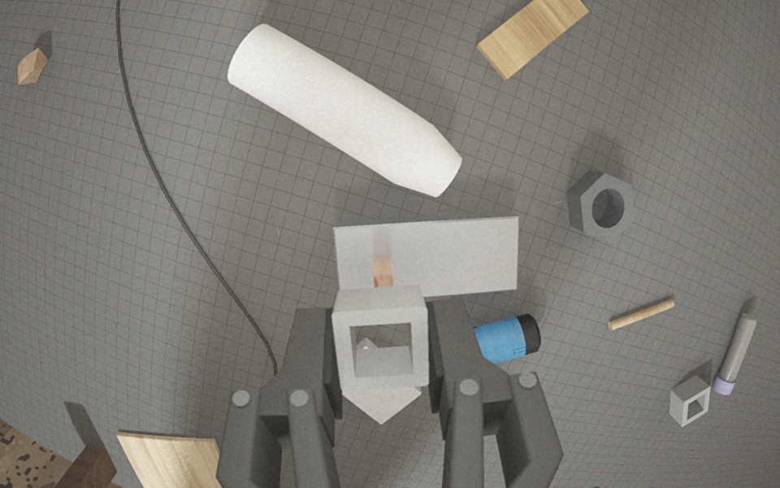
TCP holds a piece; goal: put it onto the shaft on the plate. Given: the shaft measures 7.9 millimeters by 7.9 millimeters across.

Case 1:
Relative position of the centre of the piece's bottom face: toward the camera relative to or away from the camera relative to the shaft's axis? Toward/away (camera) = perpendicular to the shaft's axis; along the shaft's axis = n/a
away
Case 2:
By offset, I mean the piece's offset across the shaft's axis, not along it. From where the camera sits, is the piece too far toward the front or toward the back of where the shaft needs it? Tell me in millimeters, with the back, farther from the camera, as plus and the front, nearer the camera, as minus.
+1.0 mm
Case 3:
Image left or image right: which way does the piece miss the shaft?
Image left
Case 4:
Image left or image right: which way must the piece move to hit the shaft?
Image right
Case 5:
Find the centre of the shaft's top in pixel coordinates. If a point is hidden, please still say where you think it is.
x=383, y=285
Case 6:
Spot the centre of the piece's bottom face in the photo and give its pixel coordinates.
x=381, y=324
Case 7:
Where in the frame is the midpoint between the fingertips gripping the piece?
x=381, y=328
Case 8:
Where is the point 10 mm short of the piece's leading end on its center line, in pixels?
x=381, y=338
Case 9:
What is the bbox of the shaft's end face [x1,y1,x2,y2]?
[377, 280, 389, 291]
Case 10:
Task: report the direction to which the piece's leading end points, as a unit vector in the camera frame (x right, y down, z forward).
[-0.04, -0.25, 0.97]
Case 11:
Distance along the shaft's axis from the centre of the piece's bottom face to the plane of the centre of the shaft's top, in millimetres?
33.9 mm
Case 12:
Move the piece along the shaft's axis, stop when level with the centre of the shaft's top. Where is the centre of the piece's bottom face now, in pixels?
x=379, y=288
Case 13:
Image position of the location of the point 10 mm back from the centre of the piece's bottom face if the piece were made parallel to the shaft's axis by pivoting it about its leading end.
x=381, y=338
